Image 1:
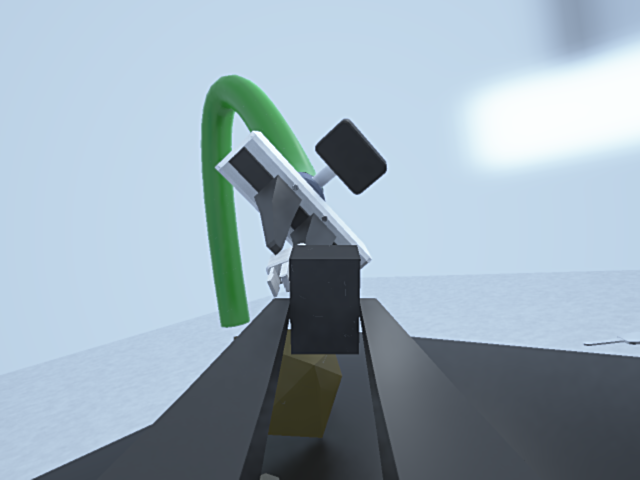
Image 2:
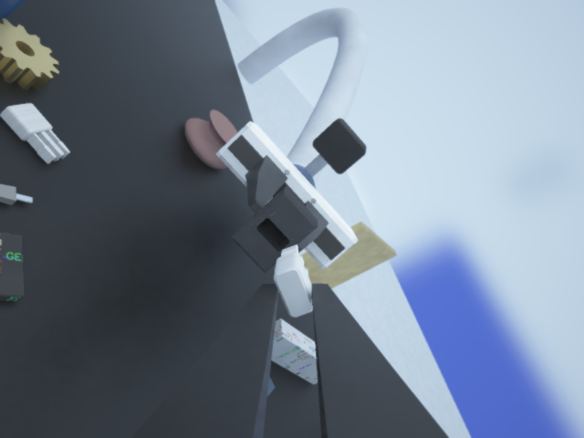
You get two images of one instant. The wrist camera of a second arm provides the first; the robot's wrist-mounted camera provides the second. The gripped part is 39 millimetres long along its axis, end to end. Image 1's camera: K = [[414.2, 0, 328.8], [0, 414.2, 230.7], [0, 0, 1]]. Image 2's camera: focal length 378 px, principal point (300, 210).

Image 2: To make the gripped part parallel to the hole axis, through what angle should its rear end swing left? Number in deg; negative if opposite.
1
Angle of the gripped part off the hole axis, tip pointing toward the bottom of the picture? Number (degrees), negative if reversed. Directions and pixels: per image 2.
-2
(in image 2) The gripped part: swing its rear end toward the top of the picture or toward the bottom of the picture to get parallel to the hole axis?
up
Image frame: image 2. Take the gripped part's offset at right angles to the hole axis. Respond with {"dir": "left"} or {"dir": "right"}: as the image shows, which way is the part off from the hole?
{"dir": "right"}
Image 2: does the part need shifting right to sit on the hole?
no
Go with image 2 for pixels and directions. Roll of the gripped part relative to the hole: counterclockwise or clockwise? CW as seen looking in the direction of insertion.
clockwise
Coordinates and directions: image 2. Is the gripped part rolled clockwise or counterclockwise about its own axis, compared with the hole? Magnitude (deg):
21° clockwise
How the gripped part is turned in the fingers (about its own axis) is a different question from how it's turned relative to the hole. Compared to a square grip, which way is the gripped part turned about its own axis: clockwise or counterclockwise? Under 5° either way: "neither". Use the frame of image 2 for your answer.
counterclockwise
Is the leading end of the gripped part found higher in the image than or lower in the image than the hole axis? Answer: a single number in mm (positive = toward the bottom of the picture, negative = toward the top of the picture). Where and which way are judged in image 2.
12
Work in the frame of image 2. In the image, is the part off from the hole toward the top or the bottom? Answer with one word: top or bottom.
bottom
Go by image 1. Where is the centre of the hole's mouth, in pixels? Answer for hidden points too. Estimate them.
(324, 289)
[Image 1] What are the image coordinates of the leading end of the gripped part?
(286, 283)
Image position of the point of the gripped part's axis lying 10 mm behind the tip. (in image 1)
(287, 275)
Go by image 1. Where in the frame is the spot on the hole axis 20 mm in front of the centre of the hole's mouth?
(324, 273)
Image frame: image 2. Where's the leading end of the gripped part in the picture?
(294, 260)
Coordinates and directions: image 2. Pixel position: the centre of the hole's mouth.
(273, 234)
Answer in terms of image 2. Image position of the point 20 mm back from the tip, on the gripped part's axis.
(294, 275)
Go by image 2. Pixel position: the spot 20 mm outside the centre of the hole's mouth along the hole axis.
(269, 244)
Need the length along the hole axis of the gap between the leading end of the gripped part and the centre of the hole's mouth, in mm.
6
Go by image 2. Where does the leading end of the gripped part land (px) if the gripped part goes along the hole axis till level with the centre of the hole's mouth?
(295, 257)
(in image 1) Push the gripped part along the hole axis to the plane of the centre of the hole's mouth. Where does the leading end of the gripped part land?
(285, 288)
